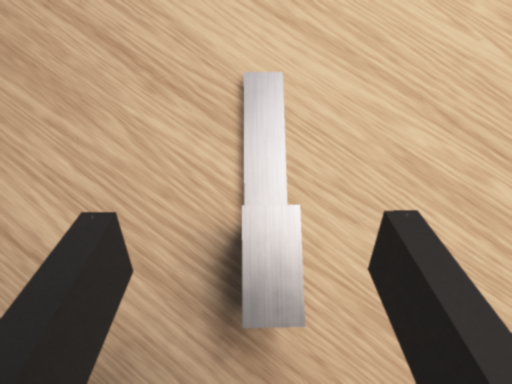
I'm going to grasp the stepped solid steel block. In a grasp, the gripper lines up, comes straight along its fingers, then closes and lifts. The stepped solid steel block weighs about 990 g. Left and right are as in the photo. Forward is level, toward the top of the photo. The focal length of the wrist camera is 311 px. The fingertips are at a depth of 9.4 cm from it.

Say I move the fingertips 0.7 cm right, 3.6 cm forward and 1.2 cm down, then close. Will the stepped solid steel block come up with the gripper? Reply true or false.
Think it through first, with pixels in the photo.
Open fingertips: [168, 144] and [374, 143]
Their height above the table: 10.6 cm
Way in: clear.
Between the pads: nothing. They close 5.0 cm to the side of it.
Answer: false
